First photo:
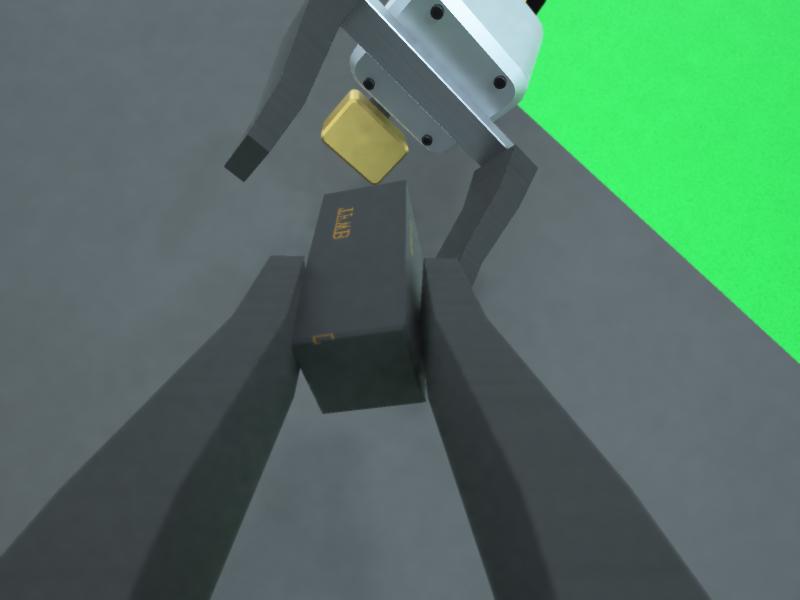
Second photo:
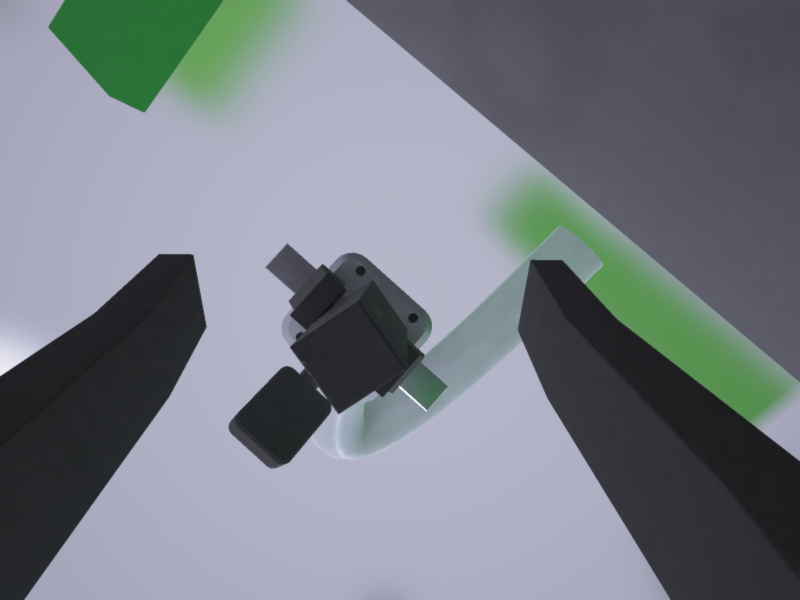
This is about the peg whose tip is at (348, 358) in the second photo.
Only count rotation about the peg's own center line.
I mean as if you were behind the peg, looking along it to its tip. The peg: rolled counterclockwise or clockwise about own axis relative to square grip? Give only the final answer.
counterclockwise
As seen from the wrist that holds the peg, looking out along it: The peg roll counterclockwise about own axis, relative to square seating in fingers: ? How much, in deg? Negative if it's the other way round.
+14
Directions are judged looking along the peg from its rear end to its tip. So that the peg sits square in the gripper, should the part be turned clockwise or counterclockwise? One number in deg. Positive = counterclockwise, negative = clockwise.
-14
